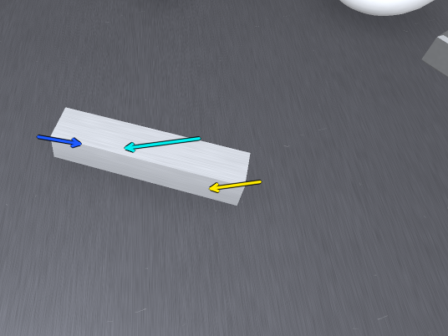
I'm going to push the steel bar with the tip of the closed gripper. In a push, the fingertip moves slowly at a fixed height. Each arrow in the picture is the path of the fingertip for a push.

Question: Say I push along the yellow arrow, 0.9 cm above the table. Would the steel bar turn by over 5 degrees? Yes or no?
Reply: Yes
